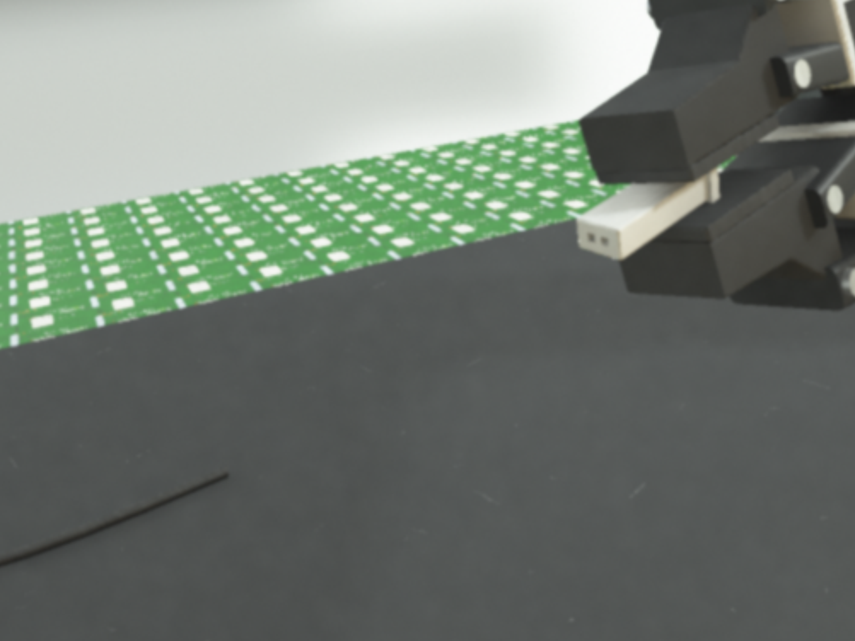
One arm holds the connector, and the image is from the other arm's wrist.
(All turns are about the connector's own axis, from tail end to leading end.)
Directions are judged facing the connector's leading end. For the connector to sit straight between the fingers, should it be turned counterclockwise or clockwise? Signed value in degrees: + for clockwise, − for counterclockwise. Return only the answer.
-14
